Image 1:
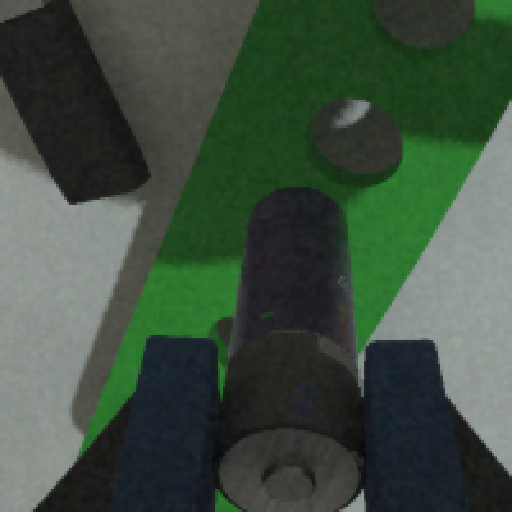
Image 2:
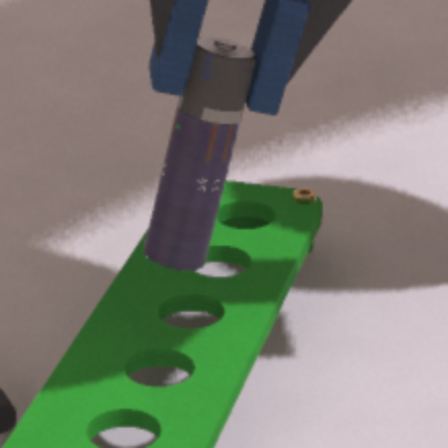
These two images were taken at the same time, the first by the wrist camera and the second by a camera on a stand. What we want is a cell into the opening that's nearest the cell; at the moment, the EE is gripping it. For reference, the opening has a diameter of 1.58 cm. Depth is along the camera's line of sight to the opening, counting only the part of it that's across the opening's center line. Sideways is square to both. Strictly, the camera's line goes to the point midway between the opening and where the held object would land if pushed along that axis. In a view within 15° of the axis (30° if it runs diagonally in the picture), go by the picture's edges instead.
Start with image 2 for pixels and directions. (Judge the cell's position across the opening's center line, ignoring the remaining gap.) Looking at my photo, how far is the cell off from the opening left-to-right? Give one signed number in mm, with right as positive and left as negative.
-3.8 mm
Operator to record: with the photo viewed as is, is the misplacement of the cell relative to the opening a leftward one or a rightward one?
Leftward
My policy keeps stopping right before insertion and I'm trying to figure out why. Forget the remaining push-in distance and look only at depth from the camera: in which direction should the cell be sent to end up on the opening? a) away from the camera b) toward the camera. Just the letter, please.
a
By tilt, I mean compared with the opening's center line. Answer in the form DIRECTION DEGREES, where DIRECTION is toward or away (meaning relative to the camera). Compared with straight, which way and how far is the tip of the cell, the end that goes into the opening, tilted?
toward 6
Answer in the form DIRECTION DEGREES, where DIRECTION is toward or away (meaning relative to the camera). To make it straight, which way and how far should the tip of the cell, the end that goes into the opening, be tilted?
away 6
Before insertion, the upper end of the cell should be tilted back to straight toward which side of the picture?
Left
